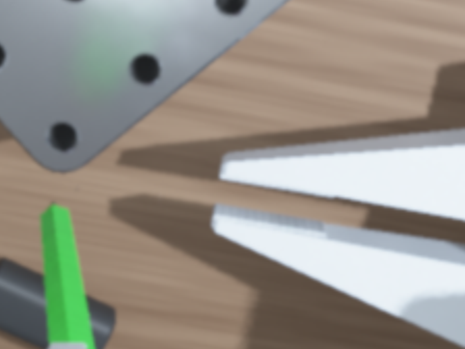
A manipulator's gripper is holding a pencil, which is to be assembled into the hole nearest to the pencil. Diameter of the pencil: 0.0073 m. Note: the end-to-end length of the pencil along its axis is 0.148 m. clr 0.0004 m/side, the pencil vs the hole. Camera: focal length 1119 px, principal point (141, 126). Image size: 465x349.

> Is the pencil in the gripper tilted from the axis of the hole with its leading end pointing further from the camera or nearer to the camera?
further
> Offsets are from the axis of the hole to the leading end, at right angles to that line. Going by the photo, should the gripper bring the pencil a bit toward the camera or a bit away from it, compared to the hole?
A bit toward the camera, 2.8 mm.
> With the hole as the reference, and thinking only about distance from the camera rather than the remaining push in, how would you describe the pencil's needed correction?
Closer to the camera
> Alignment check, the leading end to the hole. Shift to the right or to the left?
left
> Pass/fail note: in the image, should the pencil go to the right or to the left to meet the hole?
To the left
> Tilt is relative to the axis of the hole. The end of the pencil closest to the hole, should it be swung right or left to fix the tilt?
It should be swung right.
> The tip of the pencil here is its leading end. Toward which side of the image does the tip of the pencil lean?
Left
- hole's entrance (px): (62, 137)
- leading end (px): (53, 202)
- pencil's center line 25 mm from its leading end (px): (57, 230)
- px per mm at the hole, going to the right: 3.7
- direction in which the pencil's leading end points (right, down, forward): [-0.11, -0.17, 0.98]
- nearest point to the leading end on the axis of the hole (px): (48, 189)
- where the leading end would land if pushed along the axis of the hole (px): (66, 149)
